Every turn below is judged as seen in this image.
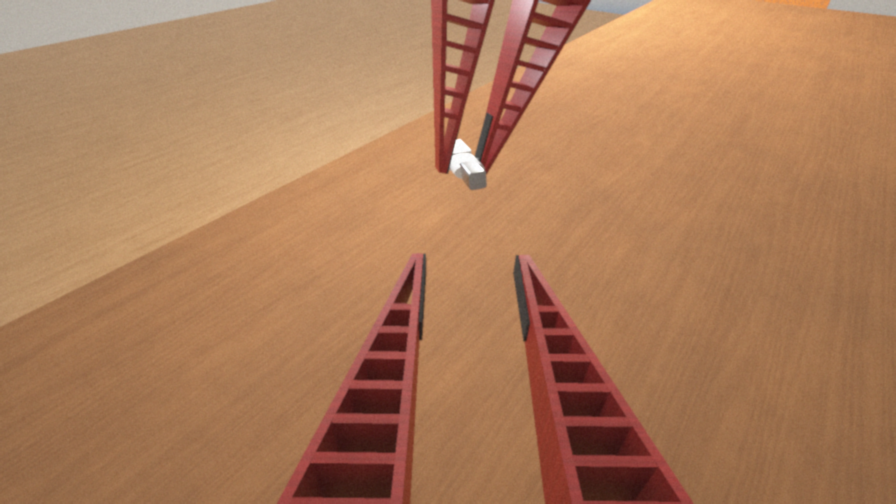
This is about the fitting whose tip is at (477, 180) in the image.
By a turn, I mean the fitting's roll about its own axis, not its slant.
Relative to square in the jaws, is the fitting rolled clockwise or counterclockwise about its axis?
counterclockwise

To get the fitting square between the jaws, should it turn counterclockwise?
no
